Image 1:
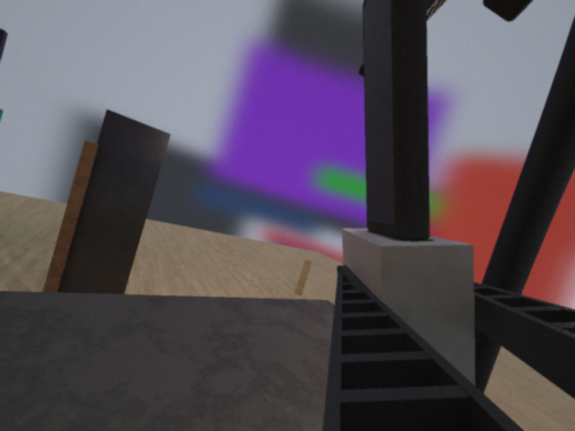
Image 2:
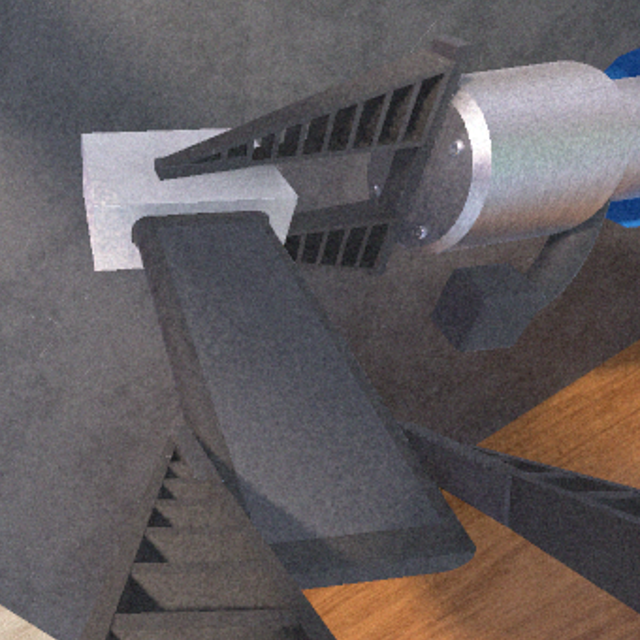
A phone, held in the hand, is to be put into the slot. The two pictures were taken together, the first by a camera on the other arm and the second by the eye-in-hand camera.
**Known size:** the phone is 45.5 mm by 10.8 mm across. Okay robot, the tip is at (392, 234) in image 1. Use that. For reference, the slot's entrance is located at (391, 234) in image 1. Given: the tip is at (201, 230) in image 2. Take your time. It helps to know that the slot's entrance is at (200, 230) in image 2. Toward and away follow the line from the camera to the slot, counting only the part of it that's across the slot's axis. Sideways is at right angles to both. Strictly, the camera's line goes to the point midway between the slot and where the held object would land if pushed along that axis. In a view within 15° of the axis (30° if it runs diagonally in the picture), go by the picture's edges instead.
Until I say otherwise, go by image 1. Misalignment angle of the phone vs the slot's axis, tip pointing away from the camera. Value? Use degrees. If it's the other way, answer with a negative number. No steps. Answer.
0
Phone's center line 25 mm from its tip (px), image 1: (391, 174)
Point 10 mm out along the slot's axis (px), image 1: (391, 210)
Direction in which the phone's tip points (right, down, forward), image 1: [0.03, 1.00, 0.02]
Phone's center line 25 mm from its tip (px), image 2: (221, 275)
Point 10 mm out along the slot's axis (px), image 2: (208, 247)
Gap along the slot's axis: 0.2 mm
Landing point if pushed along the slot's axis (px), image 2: (201, 230)
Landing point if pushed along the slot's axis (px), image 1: (392, 234)
